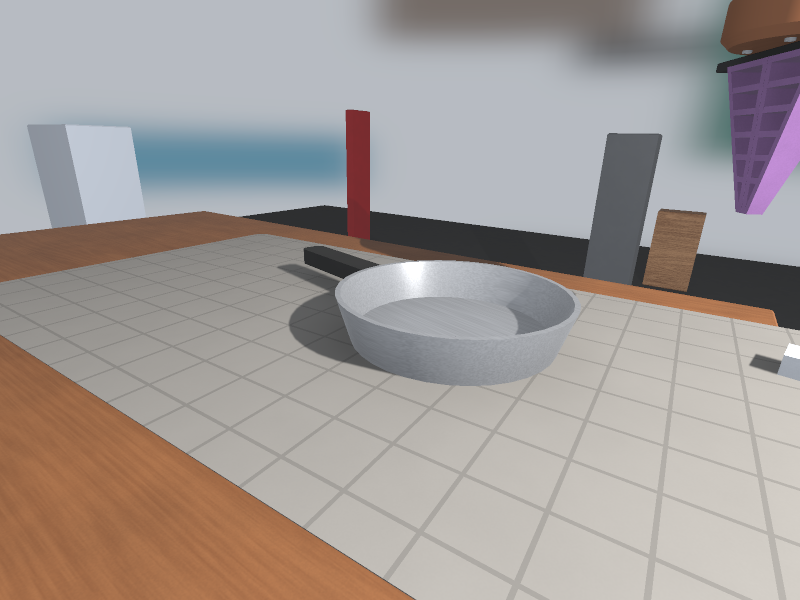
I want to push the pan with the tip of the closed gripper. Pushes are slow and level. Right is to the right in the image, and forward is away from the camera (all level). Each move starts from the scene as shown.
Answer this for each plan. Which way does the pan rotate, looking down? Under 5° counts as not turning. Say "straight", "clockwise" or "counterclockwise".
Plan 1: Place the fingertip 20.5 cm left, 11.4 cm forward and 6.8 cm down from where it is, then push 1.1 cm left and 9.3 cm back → counterclockwise
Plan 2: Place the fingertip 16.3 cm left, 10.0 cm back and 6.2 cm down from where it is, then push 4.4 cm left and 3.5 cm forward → clockwise
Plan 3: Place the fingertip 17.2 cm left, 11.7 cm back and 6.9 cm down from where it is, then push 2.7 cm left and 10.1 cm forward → clockwise
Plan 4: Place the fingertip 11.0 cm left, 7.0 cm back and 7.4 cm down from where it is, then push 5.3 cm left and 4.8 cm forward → straight
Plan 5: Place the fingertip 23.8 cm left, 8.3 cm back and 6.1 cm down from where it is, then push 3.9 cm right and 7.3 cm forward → straight
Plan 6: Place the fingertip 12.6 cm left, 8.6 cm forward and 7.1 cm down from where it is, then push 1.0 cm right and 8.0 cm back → clockwise
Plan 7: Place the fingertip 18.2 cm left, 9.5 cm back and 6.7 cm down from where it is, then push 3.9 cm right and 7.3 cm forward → counterclockwise
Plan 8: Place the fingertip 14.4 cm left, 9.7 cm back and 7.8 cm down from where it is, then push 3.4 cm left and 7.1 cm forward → straight
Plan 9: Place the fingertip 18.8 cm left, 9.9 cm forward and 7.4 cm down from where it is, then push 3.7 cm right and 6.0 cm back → clockwise
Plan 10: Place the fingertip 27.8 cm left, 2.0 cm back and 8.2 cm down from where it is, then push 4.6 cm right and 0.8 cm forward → straight
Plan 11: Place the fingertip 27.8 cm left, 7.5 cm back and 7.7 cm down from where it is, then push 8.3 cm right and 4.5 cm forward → counterclockwise
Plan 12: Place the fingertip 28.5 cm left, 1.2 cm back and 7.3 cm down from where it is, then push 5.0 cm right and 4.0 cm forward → clockwise
